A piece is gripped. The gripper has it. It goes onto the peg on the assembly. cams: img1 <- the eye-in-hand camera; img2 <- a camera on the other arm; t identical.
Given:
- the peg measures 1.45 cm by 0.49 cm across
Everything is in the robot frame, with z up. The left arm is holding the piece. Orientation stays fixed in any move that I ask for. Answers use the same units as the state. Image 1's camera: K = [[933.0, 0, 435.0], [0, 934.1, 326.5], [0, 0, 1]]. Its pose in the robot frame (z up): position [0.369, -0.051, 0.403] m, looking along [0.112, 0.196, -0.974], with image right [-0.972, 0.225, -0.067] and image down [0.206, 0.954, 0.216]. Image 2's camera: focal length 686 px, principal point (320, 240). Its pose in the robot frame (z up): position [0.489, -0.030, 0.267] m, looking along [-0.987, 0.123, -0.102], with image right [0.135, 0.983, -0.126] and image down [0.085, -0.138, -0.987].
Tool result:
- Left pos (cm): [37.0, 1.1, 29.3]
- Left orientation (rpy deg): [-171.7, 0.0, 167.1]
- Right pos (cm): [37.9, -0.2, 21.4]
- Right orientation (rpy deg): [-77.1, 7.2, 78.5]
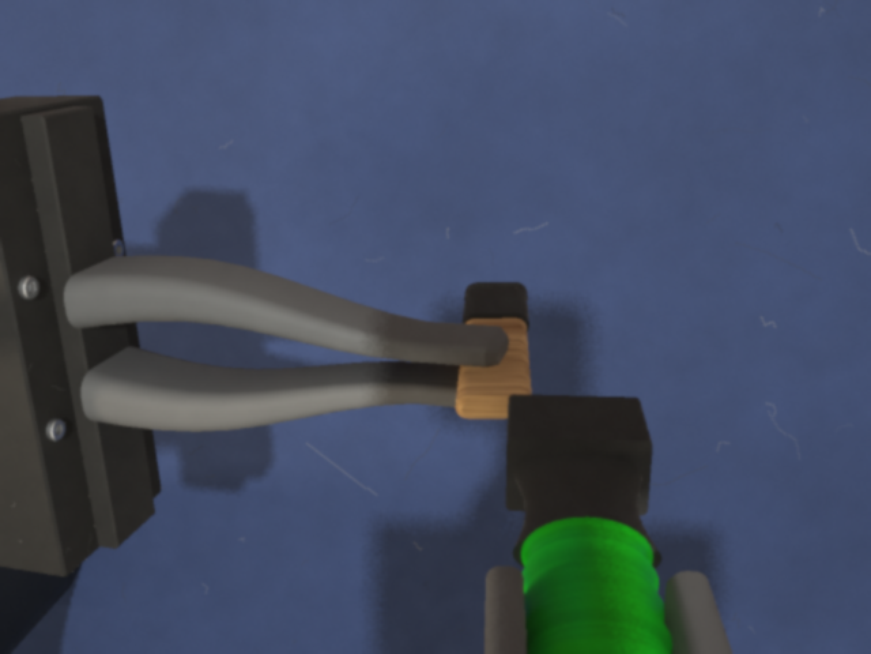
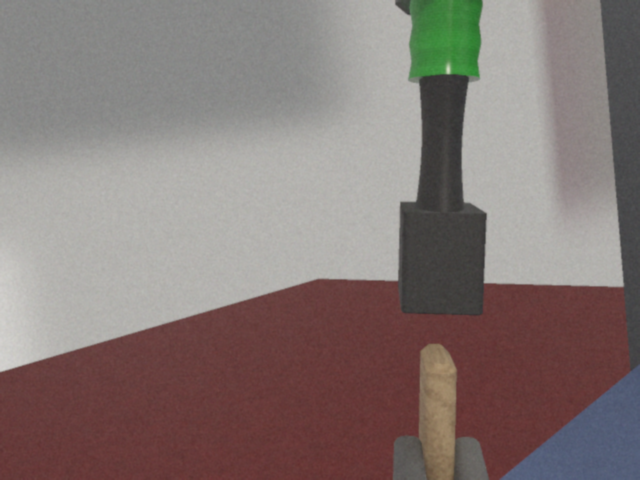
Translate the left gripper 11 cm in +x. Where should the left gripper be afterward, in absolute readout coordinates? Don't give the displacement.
[48.0, 1.1, 29.3]
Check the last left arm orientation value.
[-171.7, 0.0, 167.1]
